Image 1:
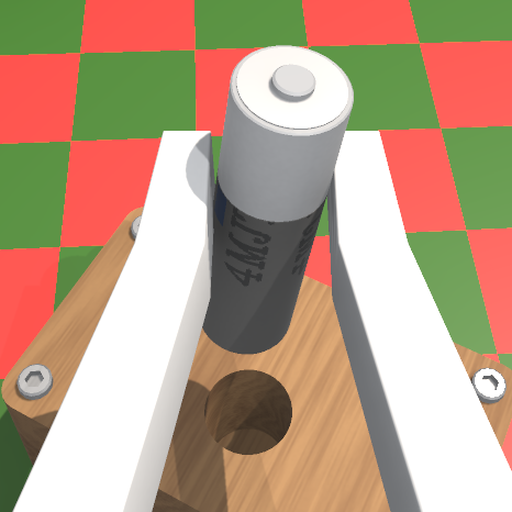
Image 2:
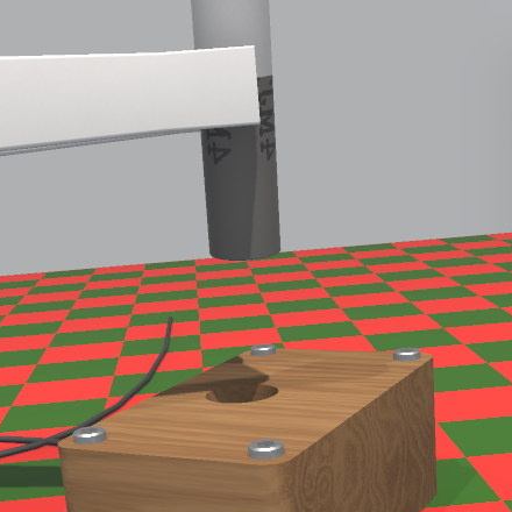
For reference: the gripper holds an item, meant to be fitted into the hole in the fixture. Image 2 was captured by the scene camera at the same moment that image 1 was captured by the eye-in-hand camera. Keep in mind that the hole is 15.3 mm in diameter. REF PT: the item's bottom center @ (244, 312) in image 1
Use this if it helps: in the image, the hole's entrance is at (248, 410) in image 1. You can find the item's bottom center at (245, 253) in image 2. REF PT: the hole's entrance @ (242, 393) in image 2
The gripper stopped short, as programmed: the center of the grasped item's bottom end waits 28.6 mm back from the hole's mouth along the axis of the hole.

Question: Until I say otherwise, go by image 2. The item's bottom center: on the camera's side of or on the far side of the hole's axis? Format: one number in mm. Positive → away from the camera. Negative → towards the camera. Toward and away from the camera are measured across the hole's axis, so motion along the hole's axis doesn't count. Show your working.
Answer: Image 2: bottom at (245, 253), hole at (242, 393)
Image 1: bottom at (244, 312), hole at (248, 410)
Let g be the gap along the axis, d the offset away from image 2's camera, and s the offset to the right in image 2
s ≈ 3.0 mm
In image 2 it looks 27.9 mm out along the axis: 0.97 g + 0.25 d = 27.9
In image 1 it looks -0.8 mm across the axis (right is positive): -1.0 d - 0.03 s = -0.8
Solving: g = 28.6 mm, d = 0.7 mm
Answer: 0.7
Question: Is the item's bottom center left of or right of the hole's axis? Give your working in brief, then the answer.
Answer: Bottom at (245, 253), hole at (242, 393)
Gap along the axis ≈ 28.6 mm
Pushed straight in, it lands at (256, 391)
Its miss has a component of 14.6 px right
Scale that way ≈ 4.8 px/mm
Offset = 14.6 / 4.8 = 3.0 mm
Answer: Right
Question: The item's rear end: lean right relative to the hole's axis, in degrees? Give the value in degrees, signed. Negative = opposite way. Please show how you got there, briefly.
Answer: Bottom at (245, 253)
30 mm back along its center line: (235, 96)
If it were straight, that would be at (232, 96)
The difference has a component of 3.0 px right
At about 5.24 px/mm, that's 3.0 / 5.24 = 0.6 mm
Its rear end leans asin(0.6 / 30) = 1° that way, so its bottom points left
Answer: 1
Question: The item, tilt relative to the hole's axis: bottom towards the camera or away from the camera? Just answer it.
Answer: Away
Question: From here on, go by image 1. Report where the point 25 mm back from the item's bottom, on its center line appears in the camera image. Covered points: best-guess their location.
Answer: (265, 216)
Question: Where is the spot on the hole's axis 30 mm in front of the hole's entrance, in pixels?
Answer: (249, 326)
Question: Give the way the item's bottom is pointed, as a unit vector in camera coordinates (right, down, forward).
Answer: [-0.13, 0.69, 0.72]
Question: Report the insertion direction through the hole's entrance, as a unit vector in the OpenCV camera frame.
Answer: [-0.02, 0.67, 0.74]
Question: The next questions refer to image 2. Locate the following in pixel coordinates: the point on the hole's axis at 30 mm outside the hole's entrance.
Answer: (229, 248)
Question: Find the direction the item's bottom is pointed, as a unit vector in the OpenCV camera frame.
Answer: [0.05, 0.92, 0.40]
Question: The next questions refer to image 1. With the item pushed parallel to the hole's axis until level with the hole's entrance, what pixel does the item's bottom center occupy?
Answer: (244, 394)
